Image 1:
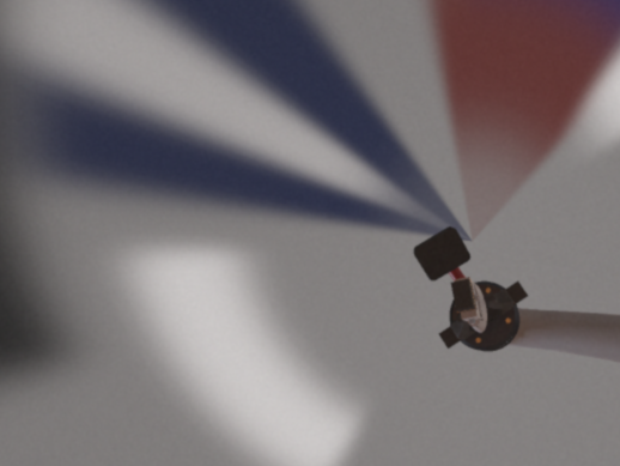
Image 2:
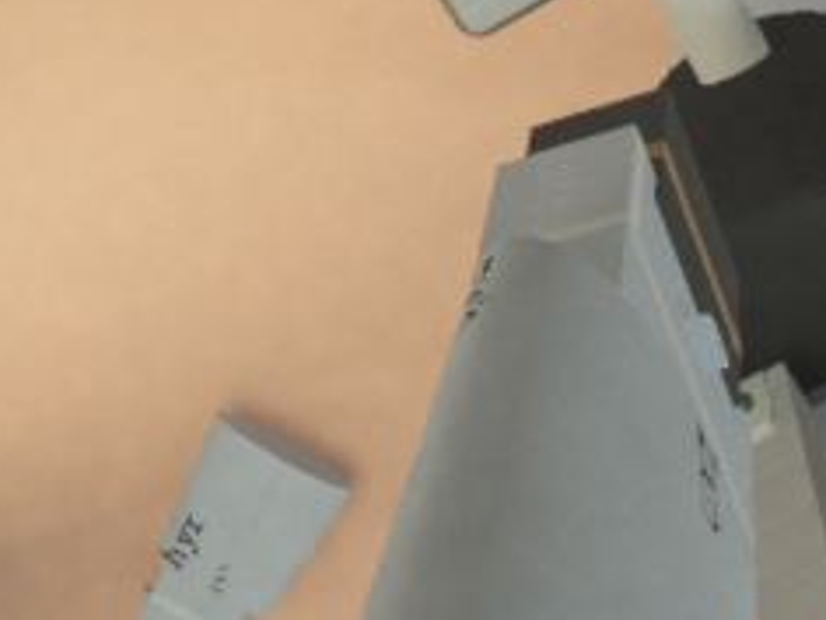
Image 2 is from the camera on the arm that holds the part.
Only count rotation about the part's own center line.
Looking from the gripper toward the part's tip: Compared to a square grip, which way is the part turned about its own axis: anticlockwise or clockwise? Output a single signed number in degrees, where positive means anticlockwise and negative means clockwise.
22.3
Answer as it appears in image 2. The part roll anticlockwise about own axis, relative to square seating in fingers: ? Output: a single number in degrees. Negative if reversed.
22.3
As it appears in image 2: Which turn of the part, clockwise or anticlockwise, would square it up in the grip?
Clockwise
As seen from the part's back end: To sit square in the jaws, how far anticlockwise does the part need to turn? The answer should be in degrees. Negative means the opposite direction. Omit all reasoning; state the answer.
-22.3
